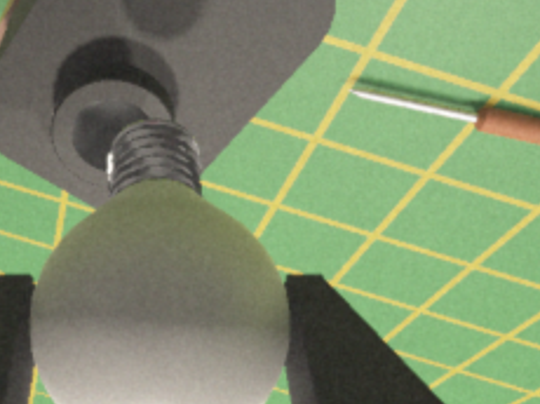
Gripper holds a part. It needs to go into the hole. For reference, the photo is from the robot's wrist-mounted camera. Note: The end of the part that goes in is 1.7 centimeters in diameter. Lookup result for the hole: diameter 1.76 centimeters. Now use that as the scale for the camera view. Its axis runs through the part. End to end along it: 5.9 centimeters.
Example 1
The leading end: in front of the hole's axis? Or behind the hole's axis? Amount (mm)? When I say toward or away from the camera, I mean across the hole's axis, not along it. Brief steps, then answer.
Leading end at (153, 152), hole at (113, 136)
Gap along the axis ≈ 16.1 mm
Pushed straight in, it lands at (154, 110)
Its miss has a component of 28.6 px toward the viewer
Scale that way ≈ 4.29 px/mm
Offset = 28.6 / 4.29 = 6.7 mm
=> 6.7 mm in front

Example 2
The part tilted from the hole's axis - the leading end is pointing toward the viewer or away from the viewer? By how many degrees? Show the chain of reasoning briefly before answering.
Leading end at (153, 152)
50 mm back along its center line: (161, 384)
If it were straight, that would be at (152, 349)
The difference has a component of 37.4 px away from the viewer
At about 4.92 px/mm, that's 37.4 / 4.92 = 7.6 mm
Its back end leans asin(7.6 / 50) = 9° that way, so its leading end points toward the viewer
=> 9° toward
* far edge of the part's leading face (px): (151, 182)
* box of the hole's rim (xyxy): [71, 98, 155, 172]
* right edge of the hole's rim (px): (155, 139)
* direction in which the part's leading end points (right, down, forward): [-0.01, -0.75, 0.67]
